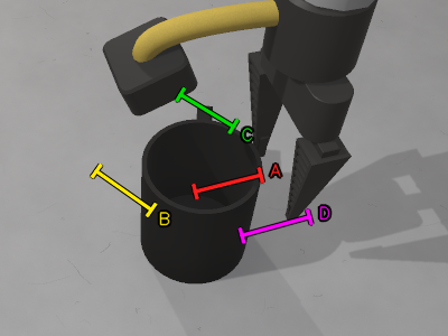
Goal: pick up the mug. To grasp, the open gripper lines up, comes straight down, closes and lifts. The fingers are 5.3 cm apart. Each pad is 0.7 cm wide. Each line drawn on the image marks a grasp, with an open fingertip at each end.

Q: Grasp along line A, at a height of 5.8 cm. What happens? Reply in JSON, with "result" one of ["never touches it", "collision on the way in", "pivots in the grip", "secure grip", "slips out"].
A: {"result": "secure grip"}
